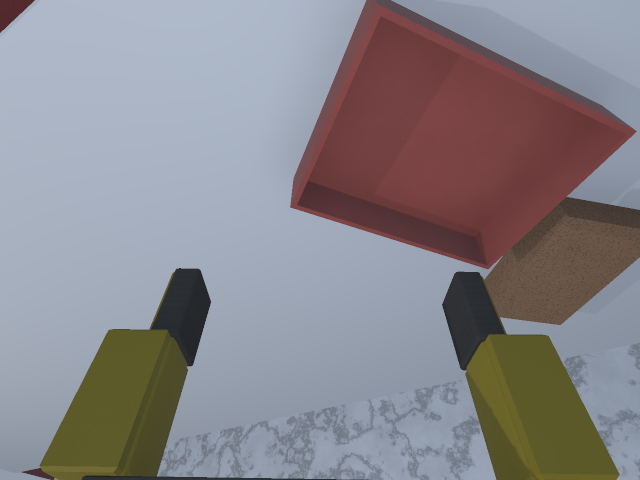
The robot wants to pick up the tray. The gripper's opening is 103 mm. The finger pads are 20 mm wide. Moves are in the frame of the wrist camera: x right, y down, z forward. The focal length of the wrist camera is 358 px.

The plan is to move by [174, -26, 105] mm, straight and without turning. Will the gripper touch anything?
No.

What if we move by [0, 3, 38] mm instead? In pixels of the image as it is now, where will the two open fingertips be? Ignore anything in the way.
[228, 283] and [422, 285]

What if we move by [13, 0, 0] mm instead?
[236, 286] and [477, 289]
